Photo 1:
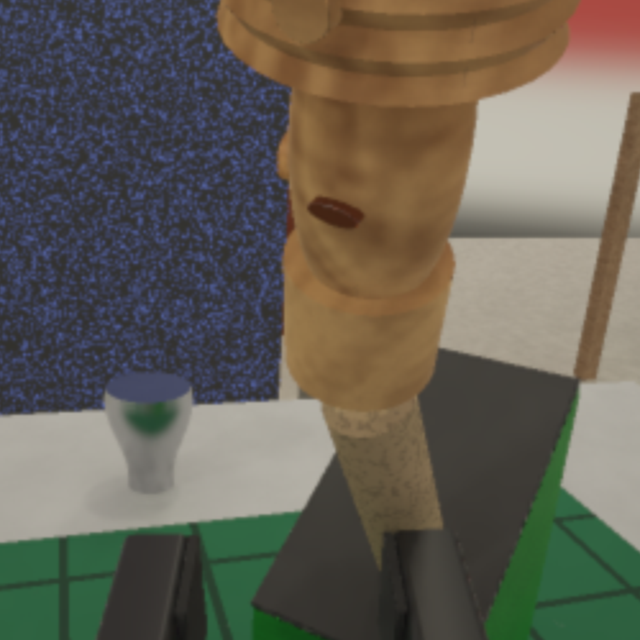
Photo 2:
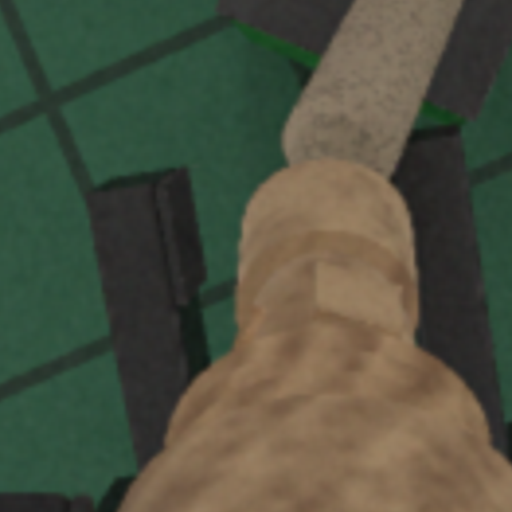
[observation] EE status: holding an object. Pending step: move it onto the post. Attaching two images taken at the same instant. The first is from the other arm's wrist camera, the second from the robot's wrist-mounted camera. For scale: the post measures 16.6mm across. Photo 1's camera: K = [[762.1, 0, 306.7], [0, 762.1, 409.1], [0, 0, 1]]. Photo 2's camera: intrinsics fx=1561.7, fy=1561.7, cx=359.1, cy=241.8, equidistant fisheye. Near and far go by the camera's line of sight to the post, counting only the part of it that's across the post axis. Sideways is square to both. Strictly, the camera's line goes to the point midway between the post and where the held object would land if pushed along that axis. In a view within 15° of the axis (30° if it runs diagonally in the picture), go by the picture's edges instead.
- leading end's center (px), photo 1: (359, 354)
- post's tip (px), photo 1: (365, 391)
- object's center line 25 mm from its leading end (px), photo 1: (372, 220)
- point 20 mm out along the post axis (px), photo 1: (342, 308)
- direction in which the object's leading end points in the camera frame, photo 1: [-0.01, 0.63, 0.78]
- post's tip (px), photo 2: (336, 154)
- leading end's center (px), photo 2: (326, 233)
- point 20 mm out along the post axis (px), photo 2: (301, 228)
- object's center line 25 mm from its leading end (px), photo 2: (327, 335)
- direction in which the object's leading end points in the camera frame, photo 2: [-0.02, -0.50, 0.87]
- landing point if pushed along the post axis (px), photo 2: (350, 181)
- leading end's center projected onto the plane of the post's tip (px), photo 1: (374, 410)
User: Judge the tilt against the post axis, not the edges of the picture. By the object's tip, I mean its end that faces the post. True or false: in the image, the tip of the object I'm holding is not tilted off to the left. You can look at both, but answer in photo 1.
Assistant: False
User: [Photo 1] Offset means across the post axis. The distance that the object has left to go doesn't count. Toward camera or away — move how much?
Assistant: 4.5 mm away from the camera.
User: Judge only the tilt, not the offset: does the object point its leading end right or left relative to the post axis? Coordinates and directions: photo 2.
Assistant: left
